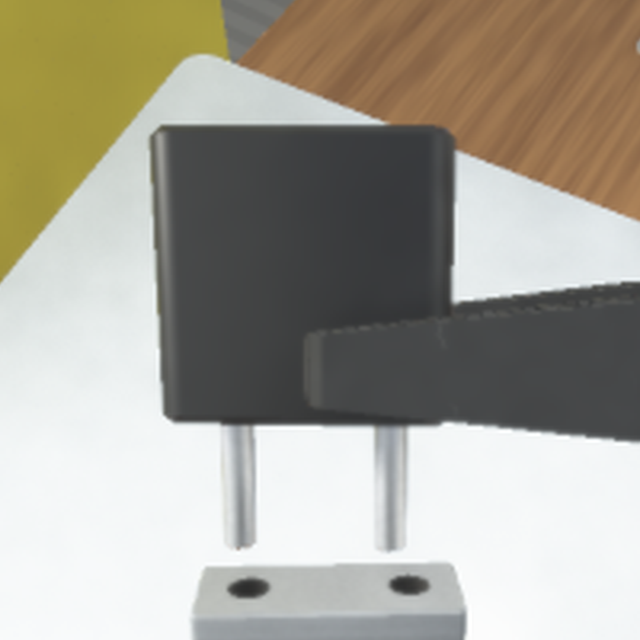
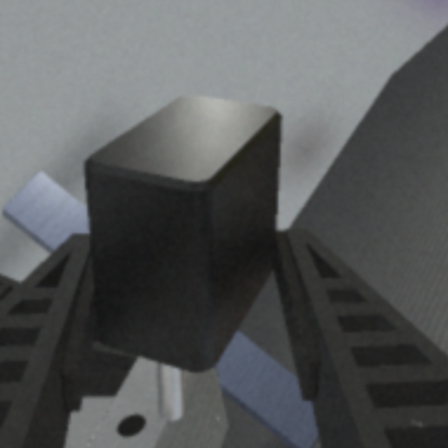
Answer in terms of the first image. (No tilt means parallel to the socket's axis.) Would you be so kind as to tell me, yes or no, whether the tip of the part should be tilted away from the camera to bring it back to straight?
Yes
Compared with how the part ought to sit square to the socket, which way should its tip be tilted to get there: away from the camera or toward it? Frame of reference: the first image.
Away from the camera
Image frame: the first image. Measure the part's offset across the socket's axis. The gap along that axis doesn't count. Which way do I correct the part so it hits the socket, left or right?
right
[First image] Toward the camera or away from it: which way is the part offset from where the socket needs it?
Away
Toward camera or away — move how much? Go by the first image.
8.2 mm toward the camera.
